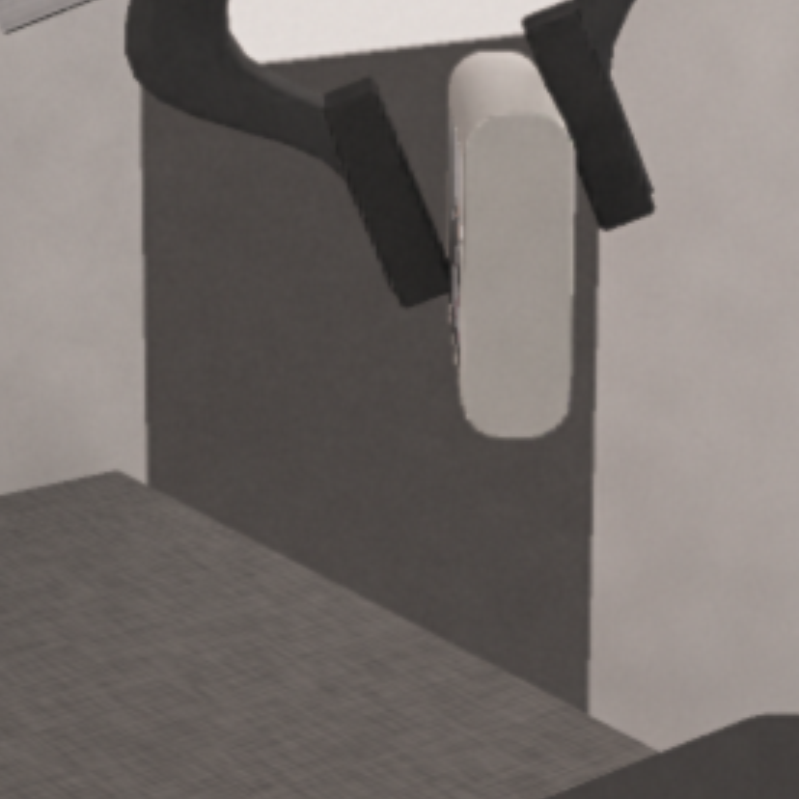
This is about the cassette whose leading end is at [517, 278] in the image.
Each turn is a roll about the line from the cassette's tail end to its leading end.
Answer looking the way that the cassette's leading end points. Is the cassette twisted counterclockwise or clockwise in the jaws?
Counterclockwise
